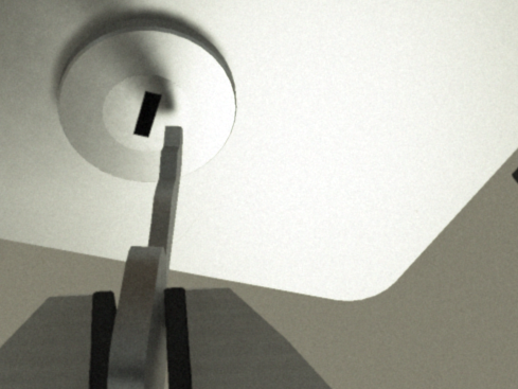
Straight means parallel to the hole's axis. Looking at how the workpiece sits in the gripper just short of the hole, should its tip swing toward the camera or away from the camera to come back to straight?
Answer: Its tip should swing 3° toward the camera.
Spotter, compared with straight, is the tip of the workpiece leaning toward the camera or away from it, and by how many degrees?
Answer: Away from the camera, 3°
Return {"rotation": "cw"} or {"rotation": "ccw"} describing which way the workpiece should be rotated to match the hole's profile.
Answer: {"rotation": "cw"}
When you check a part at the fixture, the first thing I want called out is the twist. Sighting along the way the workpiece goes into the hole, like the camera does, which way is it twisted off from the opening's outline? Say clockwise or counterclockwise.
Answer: counterclockwise
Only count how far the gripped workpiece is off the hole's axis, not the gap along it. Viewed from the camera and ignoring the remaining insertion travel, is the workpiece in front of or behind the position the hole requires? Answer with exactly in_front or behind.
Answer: behind
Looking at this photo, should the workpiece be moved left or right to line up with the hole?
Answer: It should be moved left.
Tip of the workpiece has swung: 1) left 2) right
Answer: 2
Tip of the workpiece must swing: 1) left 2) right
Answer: 1
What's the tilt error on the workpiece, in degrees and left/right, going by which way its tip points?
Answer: 5° right
